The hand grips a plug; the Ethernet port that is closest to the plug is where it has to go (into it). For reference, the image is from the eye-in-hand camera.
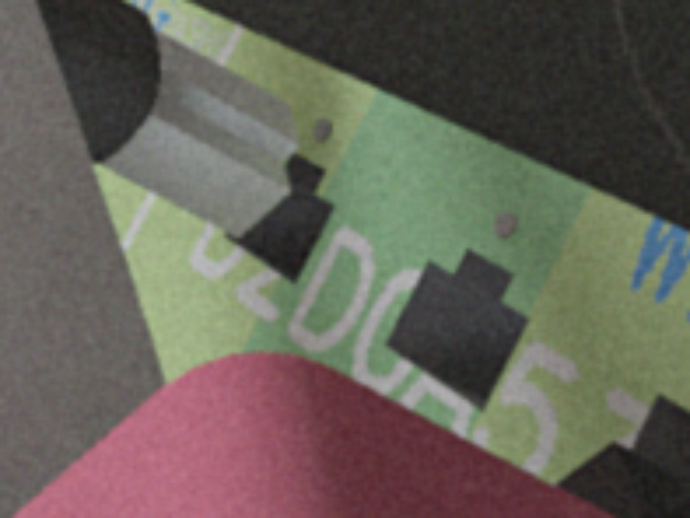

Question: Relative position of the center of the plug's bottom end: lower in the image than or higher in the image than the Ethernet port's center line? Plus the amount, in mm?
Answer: Higher, 3.2 mm
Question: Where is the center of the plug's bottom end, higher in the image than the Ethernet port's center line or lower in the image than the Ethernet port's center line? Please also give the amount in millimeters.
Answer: Higher, 3.2 mm
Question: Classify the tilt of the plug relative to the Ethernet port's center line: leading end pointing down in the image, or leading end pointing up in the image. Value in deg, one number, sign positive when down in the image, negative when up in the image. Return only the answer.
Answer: -1
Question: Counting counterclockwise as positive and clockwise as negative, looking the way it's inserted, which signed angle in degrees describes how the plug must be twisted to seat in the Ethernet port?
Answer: 32°
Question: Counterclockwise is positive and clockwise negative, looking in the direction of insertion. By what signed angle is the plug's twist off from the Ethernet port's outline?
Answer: -32°
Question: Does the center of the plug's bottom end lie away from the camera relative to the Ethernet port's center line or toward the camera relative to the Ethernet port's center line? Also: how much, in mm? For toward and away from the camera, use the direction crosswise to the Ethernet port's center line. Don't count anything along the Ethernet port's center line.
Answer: Toward, 0.6 mm
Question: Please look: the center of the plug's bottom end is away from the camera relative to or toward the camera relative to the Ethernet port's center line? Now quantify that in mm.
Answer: Toward, 0.6 mm
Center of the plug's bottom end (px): (254, 164)
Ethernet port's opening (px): (277, 221)
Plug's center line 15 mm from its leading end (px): (115, 89)
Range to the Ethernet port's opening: 17.7 cm
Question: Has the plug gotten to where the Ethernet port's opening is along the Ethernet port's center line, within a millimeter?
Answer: No
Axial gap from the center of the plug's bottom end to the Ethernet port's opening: 5.1 mm
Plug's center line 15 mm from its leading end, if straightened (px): (117, 87)
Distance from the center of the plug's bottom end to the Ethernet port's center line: 3.3 mm
